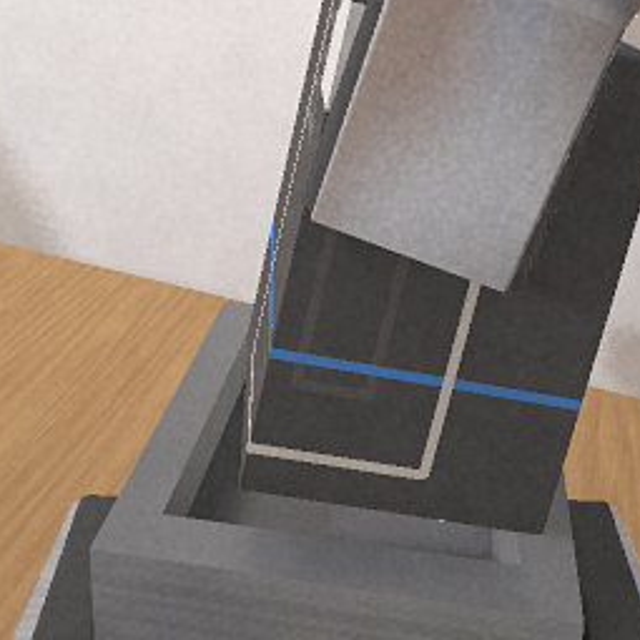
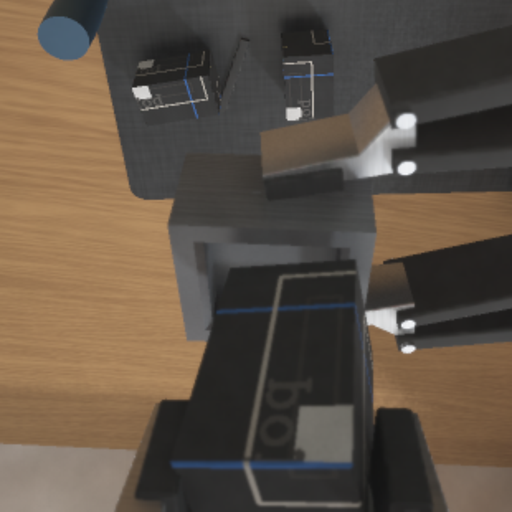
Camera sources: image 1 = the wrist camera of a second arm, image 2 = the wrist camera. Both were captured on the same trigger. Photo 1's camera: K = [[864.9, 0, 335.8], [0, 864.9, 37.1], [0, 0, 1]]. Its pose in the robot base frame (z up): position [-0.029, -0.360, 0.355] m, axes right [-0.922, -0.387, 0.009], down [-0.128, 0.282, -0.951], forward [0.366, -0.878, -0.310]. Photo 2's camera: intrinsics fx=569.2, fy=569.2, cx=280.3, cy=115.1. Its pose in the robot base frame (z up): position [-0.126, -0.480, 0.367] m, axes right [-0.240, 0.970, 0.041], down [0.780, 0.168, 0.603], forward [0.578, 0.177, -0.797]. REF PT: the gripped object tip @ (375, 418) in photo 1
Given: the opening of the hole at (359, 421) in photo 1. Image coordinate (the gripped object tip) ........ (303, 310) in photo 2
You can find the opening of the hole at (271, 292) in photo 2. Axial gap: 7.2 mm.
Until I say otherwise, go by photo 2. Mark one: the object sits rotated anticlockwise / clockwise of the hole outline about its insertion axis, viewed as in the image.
anticlockwise

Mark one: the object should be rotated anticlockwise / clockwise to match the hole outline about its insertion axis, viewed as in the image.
clockwise

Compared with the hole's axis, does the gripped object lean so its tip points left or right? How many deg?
Right, 5 degrees

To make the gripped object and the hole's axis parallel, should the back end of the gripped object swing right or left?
Right

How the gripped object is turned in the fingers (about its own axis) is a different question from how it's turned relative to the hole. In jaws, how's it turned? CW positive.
-12°

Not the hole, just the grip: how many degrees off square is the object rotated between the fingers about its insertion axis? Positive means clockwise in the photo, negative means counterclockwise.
-12°

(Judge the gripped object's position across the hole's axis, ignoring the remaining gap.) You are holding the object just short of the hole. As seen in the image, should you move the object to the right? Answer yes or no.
No

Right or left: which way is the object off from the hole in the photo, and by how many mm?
Right, 8.6 mm

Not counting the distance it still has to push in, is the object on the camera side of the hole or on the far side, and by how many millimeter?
On the camera side, 3.0 mm.

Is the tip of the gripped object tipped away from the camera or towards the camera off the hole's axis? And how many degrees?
Away, 11 degrees

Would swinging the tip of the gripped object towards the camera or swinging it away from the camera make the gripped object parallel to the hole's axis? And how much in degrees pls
Towards, 11 degrees
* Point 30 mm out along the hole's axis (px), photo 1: (365, 211)
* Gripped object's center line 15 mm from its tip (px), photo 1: (404, 305)
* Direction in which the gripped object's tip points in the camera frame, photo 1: [-0.22, 0.96, 0.17]
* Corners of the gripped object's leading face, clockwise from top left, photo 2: (232, 267), (354, 259), (370, 351), (258, 355)
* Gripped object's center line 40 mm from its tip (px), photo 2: (284, 460)
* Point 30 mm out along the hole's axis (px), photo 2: (264, 402)
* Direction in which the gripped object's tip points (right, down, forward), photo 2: [0.13, -0.44, 0.89]
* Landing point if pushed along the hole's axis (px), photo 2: (303, 287)
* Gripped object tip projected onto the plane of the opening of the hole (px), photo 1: (373, 470)
